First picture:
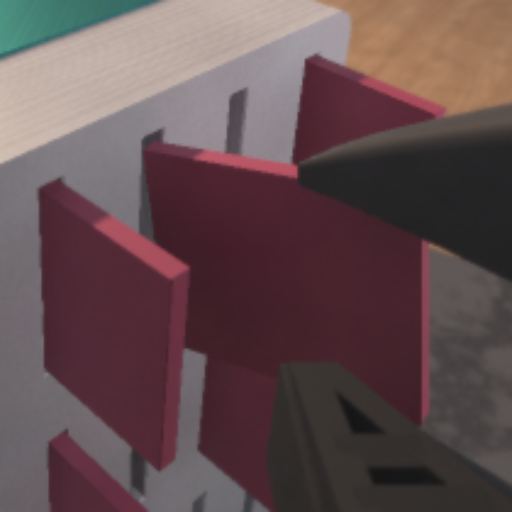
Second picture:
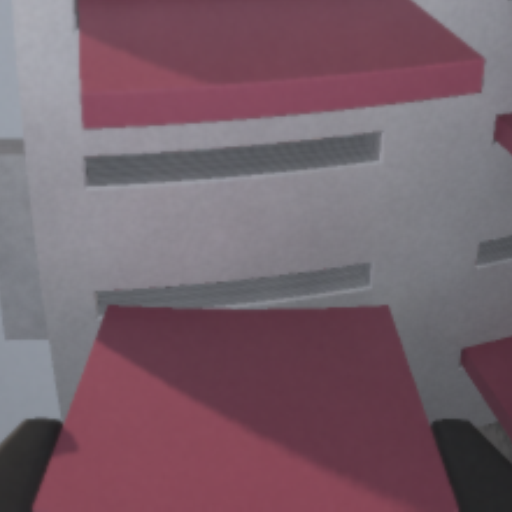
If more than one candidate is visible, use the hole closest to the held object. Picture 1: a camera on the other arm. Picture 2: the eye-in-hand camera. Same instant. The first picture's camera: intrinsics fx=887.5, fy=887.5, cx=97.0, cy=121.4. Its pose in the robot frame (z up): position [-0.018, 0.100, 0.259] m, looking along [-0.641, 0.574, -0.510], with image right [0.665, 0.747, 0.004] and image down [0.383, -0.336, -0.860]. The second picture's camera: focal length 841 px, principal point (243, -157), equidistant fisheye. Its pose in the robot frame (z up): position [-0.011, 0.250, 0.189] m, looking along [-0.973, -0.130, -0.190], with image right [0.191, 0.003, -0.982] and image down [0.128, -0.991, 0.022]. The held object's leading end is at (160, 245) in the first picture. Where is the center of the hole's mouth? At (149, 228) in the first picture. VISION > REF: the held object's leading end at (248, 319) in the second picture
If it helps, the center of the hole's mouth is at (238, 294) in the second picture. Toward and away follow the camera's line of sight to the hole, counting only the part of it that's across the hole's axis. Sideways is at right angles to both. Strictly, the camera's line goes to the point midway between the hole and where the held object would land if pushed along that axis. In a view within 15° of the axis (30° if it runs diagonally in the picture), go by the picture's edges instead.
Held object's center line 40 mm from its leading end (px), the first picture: (418, 311)
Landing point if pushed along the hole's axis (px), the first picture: (143, 233)
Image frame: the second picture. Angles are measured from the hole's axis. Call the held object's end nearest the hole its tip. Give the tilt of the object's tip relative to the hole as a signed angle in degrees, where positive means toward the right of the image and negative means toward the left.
+8°
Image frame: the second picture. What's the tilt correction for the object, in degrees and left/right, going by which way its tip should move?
8° left
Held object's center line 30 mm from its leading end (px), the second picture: (246, 463)
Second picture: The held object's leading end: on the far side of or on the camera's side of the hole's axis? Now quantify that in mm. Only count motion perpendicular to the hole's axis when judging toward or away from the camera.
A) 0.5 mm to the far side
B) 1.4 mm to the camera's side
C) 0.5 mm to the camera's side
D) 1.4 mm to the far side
D
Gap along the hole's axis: 3.9 mm
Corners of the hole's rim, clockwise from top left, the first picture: (143, 138), (162, 129), (154, 305), (137, 316)
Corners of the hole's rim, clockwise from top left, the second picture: (97, 293), (372, 264), (369, 287), (99, 317)
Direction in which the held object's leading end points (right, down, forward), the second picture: [0.01, 0.07, 1.00]
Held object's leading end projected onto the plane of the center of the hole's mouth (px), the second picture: (242, 301)
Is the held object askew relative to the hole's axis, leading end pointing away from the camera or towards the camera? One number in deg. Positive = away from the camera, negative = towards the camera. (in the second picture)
14
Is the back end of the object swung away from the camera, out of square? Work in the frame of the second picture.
No
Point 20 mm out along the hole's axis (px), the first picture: (246, 291)
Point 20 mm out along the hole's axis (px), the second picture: (273, 400)
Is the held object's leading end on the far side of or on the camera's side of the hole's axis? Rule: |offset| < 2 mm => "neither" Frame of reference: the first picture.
neither
